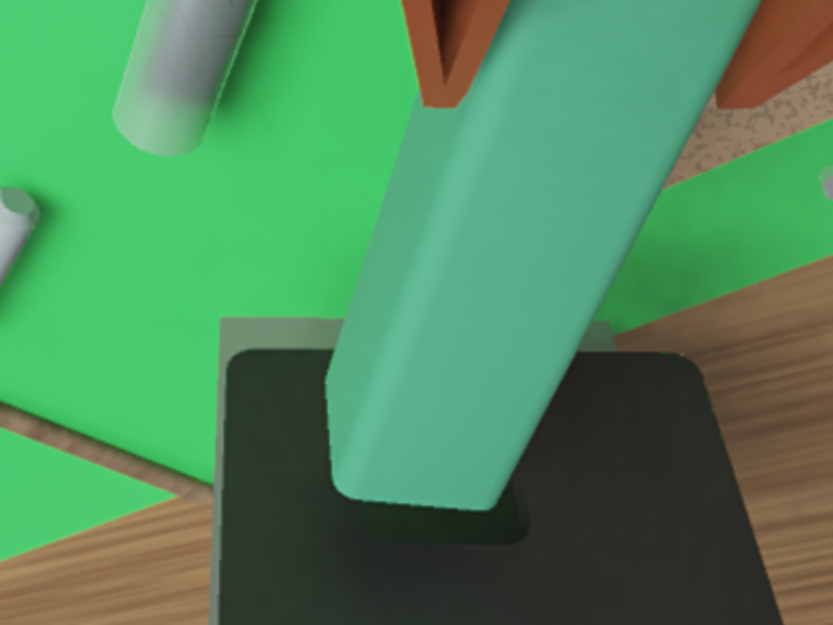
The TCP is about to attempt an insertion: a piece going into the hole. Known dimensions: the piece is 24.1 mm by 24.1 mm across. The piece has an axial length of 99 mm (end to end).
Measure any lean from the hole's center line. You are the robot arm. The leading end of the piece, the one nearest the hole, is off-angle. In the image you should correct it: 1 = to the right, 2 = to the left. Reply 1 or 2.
1

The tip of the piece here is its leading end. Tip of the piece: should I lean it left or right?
Right.

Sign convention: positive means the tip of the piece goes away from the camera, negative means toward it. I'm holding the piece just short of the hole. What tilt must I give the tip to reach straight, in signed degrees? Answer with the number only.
6

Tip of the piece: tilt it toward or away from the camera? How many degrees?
Away, 6°

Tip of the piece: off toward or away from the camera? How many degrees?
Toward, 6°

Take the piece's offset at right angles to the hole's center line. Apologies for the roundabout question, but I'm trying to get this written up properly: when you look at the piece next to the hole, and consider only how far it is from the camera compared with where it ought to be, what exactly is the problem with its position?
It's too close to the camera

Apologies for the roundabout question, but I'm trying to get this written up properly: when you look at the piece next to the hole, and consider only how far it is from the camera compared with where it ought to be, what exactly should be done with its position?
Move it farther from the camera

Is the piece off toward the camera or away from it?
toward

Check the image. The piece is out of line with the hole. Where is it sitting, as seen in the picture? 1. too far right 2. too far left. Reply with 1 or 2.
2

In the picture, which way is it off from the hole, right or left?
left
